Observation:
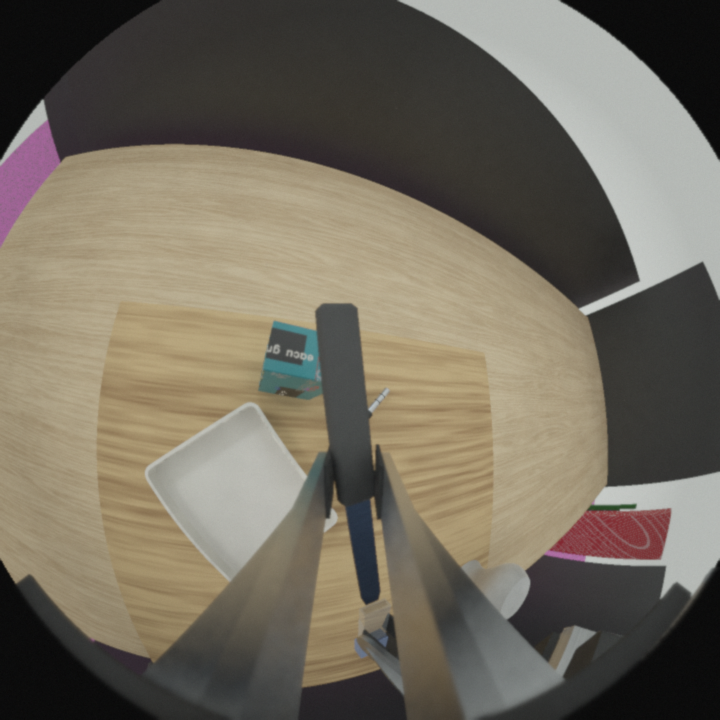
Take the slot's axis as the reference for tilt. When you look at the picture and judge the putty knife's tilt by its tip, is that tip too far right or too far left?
The tip is too far right.

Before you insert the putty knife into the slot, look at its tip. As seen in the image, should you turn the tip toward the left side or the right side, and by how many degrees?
The left side, 7 degrees

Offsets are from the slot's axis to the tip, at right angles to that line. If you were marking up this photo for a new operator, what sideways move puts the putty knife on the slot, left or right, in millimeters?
Right, 2 mm

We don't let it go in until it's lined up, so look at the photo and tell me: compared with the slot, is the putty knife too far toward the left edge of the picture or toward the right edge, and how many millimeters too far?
Toward the left edge, 2 mm

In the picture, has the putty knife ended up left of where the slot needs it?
Yes

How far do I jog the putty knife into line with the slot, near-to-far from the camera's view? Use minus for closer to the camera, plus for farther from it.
-3 mm

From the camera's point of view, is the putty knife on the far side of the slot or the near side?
The far side

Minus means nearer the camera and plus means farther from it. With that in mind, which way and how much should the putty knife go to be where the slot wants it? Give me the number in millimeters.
-3 mm

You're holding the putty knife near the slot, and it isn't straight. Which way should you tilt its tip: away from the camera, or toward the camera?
away

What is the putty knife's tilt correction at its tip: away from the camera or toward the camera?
The tip needs 2° away from the camera.

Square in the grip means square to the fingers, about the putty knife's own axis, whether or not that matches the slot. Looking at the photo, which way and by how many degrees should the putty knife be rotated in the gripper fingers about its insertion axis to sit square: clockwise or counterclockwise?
clockwise, 26°

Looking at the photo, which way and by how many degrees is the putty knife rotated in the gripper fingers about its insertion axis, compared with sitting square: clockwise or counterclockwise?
counterclockwise, 26°
